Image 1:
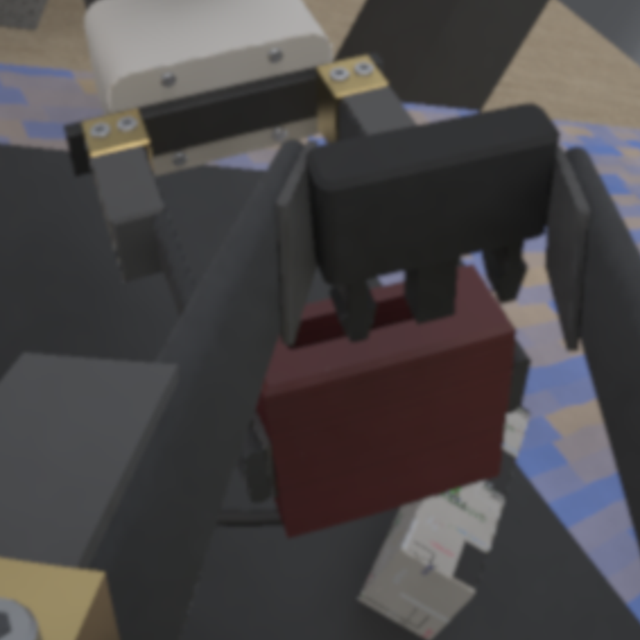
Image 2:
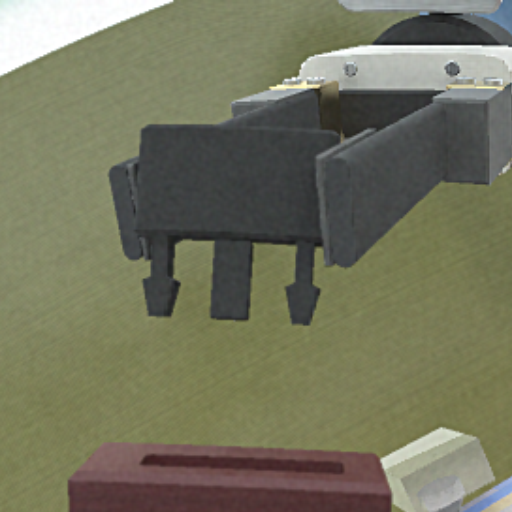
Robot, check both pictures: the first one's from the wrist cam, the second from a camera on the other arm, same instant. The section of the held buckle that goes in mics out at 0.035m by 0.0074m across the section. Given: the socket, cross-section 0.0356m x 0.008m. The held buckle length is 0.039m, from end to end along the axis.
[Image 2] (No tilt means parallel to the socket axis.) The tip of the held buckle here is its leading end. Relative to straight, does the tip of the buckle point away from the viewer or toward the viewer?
toward
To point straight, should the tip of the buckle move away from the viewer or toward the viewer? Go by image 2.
away
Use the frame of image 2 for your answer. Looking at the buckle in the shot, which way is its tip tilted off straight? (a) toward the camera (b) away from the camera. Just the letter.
a
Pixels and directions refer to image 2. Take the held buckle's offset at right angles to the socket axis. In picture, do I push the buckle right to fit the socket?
Yes
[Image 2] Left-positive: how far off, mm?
2.9 mm
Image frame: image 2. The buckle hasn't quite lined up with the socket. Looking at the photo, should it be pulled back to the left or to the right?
It should be pulled back to the right.
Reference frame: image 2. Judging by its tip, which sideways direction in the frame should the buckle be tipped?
Right
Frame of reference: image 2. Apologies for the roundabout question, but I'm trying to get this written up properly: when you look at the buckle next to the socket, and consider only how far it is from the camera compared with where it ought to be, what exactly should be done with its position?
Move it closer to the camera
